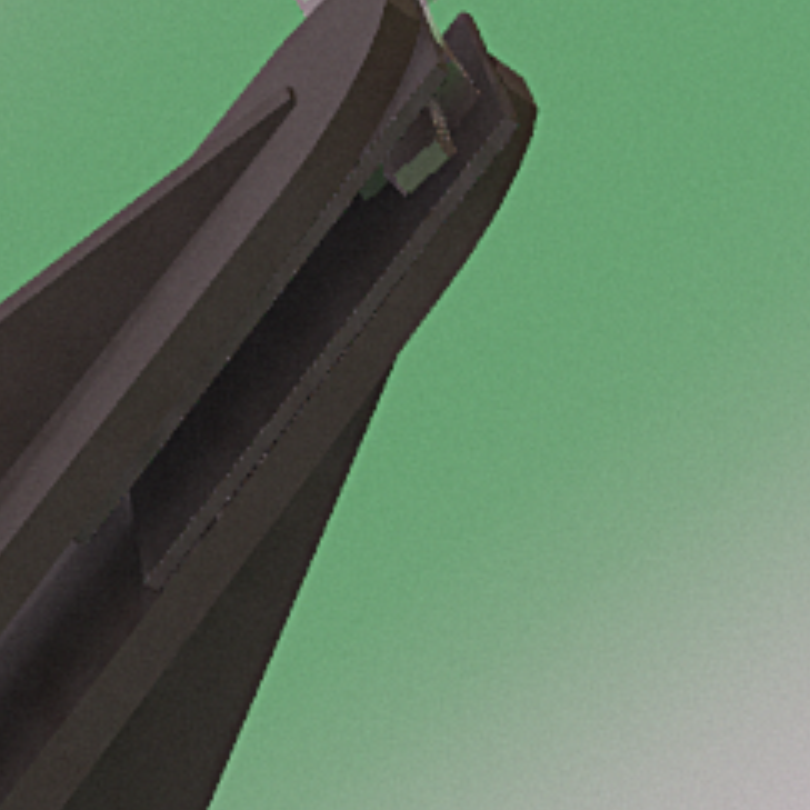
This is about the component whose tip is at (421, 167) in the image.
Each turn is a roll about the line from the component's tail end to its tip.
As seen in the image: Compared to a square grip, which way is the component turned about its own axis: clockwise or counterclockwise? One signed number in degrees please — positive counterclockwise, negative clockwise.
-12
